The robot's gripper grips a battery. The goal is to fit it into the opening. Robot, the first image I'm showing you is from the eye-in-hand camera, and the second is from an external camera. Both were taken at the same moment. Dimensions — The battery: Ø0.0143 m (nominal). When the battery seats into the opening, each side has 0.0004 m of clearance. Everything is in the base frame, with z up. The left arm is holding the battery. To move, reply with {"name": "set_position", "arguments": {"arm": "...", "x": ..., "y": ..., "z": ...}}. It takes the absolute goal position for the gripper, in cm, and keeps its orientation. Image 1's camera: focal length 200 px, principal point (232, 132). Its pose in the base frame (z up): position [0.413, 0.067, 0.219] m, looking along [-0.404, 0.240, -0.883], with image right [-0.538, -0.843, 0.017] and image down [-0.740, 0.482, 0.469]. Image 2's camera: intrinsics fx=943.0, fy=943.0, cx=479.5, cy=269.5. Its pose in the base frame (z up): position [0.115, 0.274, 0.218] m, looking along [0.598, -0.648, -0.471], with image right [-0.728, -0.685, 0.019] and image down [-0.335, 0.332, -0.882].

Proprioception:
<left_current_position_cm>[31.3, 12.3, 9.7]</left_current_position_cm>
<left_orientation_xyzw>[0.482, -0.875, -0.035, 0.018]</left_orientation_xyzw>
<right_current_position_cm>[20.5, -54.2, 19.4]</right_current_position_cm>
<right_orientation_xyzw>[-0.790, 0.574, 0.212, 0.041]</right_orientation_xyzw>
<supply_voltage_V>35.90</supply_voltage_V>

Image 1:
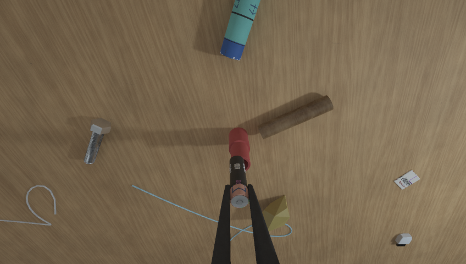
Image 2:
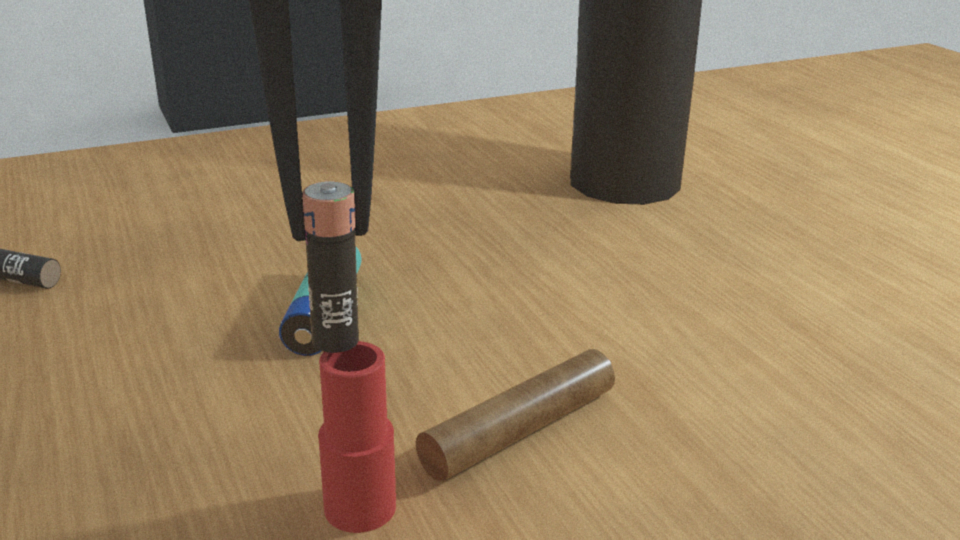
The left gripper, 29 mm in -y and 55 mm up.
{"name": "set_position", "arguments": {"arm": "left", "x": 31.3, "y": 9.4, "z": 15.2}}

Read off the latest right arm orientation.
[-0.790, 0.574, 0.212, 0.041]

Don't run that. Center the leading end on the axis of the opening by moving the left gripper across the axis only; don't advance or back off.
{"name": "set_position", "arguments": {"arm": "left", "x": 30.5, "y": 12.3, "z": 9.7}}
